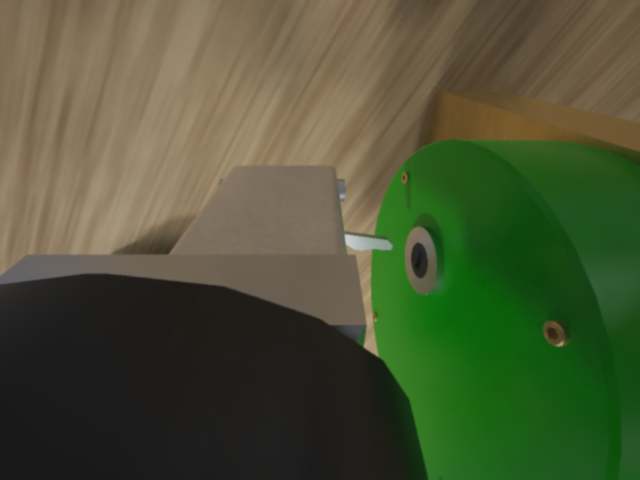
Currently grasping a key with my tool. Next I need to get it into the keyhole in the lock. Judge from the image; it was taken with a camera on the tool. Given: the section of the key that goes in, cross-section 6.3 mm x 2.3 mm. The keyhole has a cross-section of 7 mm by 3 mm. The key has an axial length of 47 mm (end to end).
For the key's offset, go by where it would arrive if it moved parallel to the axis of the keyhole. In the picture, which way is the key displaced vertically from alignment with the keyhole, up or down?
Up
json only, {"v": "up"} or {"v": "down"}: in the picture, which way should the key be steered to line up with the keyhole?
{"v": "down"}
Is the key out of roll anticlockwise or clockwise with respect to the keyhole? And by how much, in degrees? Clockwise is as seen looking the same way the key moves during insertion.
Can't tell exactly from this view: probably between 22 degrees clockwise and 6 degrees anticlockwise. I'd look again from closer, or from another side.
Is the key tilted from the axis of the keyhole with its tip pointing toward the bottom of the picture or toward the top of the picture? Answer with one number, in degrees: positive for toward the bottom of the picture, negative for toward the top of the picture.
9
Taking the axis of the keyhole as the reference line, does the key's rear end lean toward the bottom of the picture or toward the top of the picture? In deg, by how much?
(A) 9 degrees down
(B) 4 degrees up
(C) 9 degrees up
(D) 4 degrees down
C
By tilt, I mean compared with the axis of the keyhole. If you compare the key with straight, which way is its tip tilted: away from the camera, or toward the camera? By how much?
Away from the camera, 6 degrees
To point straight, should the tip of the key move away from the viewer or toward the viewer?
toward
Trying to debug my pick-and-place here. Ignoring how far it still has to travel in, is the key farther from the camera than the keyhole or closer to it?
Farther
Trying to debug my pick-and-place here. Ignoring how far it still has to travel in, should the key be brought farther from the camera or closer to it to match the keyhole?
Closer
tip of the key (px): [390, 246]
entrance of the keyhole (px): [419, 260]
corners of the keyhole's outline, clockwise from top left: [419, 249], [423, 254], [418, 271], [415, 265]
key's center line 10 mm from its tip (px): [366, 242]
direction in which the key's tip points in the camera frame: [0.96, 0.12, 0.24]
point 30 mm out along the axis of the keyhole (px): [332, 264]
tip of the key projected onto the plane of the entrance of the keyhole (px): [404, 245]
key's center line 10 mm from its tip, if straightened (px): [365, 247]
